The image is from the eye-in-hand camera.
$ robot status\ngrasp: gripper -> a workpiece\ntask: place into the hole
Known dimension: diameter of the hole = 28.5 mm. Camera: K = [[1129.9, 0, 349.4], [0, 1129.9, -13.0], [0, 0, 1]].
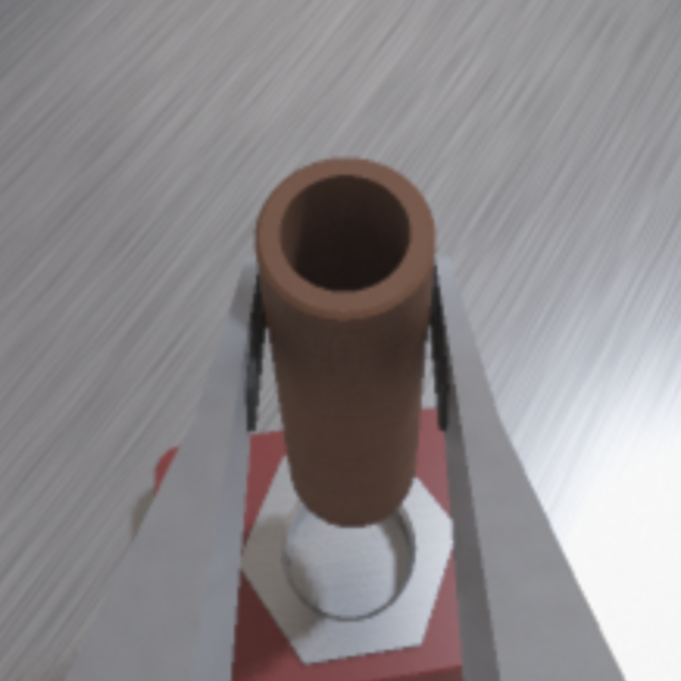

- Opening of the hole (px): [348, 545]
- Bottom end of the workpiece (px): [352, 460]
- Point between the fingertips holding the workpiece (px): [347, 275]
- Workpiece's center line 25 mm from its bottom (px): [351, 413]
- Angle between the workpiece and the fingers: 66°
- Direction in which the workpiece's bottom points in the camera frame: [0.01, 0.67, 0.75]
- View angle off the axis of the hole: 15°
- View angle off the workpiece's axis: 19°
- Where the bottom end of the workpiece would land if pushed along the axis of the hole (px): [354, 528]
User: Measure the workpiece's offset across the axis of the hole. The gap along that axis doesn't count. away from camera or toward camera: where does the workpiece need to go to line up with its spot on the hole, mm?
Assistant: toward camera, 4 mm
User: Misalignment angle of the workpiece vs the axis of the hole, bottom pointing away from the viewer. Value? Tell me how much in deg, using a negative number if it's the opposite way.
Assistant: 0
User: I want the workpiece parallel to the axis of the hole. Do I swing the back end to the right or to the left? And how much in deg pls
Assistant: 0°
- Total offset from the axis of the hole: 4 mm
